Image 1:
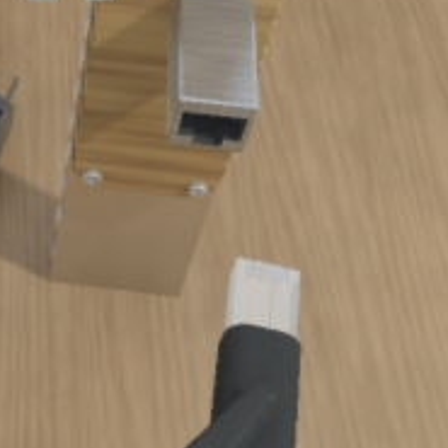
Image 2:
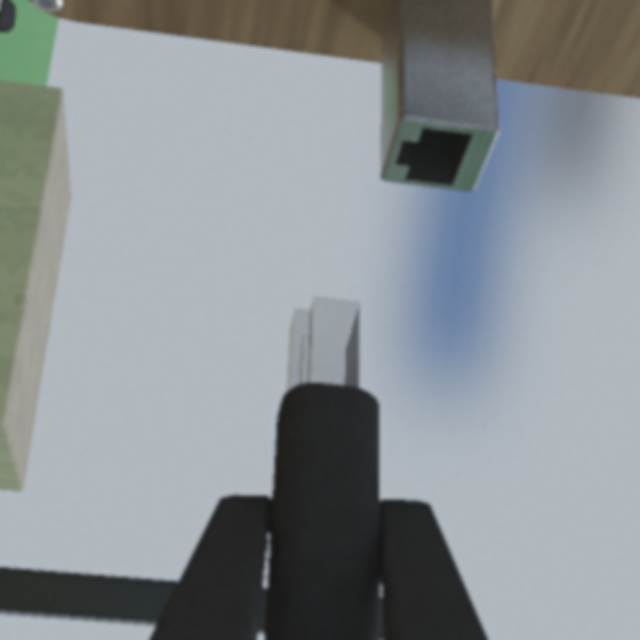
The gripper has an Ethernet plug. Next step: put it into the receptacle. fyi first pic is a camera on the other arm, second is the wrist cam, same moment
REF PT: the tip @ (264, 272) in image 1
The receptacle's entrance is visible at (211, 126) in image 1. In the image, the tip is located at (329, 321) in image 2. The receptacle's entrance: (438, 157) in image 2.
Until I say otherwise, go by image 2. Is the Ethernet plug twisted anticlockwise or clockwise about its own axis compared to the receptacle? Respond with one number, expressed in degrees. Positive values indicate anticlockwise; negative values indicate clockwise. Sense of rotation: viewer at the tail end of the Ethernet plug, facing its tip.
-1

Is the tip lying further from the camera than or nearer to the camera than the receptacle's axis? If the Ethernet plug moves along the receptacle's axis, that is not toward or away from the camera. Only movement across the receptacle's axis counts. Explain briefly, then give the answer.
Image 2: tip at (329, 321), receptacle at (438, 157)
Image 1: tip at (264, 272), receptacle at (211, 126)
Let g be the gap along the axis, d the offset away from image 2's camera, and s the offset to the right in image 2
s ≈ -15.4 mm
In image 2 it looks 23.0 mm out along the axis: 0.78 g + 0.62 d + 0.03 s = 23.0
In image 1 it looks 9.3 mm across the axis (right is positive): 1.0 d + 0.01 s = 9.3
Solving: g = 22.6 mm, d = 9.5 mm
Answer: further

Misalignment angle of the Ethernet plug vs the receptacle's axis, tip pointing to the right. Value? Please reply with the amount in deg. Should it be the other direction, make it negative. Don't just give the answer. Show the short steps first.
Tip at (329, 321)
30 mm back along its center line: (324, 508)
If it were straight, that would be at (322, 519)
The difference has a component of 3.5 px to the right
At about 7.74 px/mm, that's 3.5 / 7.74 = 0.5 mm
Its tail end leans asin(0.5 / 30) = 1° that way, so its tip points to the left
Answer: -1

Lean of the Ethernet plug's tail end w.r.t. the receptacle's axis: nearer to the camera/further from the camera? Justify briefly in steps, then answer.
If it were straight, the Ethernet plug would be seen about 59° from end-on
It's seen about 53° from end-on
Its tail end leans 59 - 53 = 6° nearer to the camera, so its tip points further from the camera
Answer: nearer
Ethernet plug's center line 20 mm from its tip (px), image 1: (257, 369)
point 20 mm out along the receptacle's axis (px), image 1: (213, 213)
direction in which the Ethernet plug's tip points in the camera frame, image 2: [0.01, -0.78, 0.63]
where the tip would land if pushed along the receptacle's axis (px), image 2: (334, 195)
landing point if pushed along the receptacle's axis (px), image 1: (260, 174)
